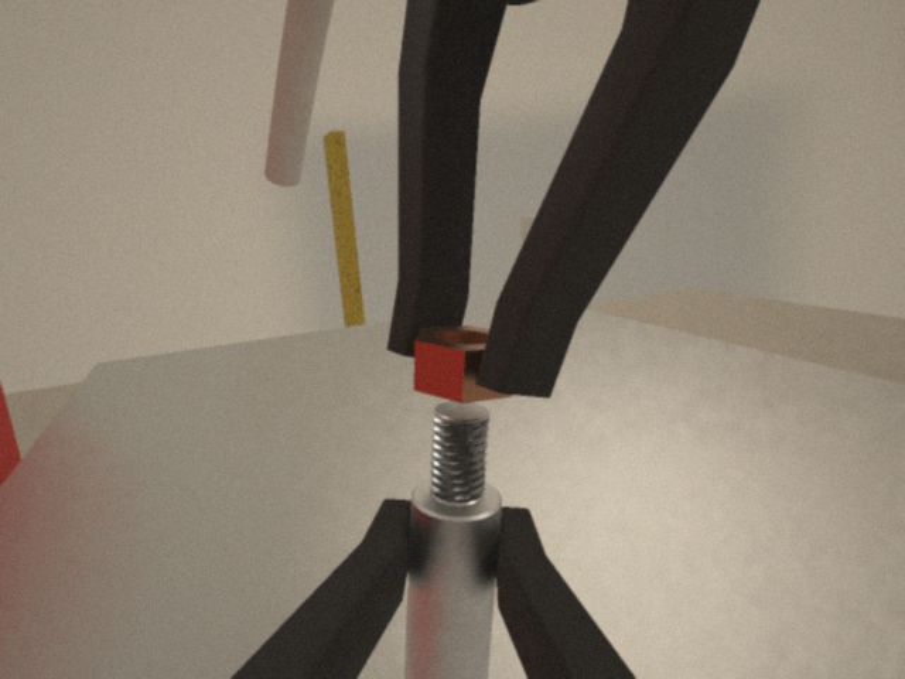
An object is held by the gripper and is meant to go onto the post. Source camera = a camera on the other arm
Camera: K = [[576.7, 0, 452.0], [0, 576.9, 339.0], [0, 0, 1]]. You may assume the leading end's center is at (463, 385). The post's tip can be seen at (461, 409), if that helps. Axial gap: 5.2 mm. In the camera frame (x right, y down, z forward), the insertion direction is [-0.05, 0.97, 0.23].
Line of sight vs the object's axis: 72 deg
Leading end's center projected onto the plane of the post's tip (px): (461, 409)
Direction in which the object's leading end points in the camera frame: [-0.05, 0.97, 0.23]
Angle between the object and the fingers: 14 deg
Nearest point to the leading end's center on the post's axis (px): (463, 385)
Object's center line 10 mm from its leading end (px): (466, 337)
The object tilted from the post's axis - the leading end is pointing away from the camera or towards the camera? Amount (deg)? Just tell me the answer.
0 deg
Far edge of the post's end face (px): (462, 400)
